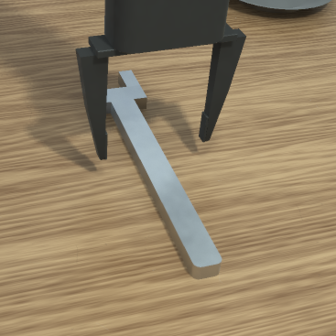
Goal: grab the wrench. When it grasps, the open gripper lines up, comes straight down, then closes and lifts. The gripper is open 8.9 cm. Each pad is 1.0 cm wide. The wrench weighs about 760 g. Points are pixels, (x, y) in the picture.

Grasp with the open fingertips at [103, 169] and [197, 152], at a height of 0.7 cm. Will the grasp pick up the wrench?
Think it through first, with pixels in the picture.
Way in: clear.
The fingers overlap it by 0.6 cm from their tips.
Width at the pads: 2.3 cm
Once gripped, the pads press on it head-on.
Weight: about 760 g
Center of mass: [145, 150], 1.7 cm horizontally from the middle of where it's gripped
The pads can hold that.
Answer: Yes.
